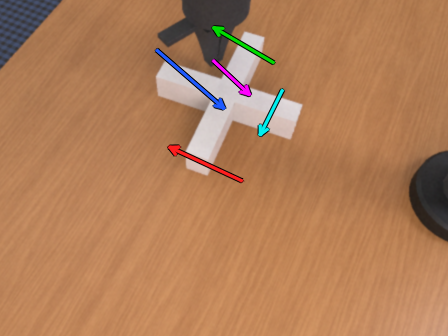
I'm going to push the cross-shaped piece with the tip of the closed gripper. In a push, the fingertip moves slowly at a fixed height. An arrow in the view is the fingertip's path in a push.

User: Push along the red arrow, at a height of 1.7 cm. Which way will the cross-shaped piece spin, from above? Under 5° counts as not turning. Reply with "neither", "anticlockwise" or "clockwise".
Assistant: clockwise
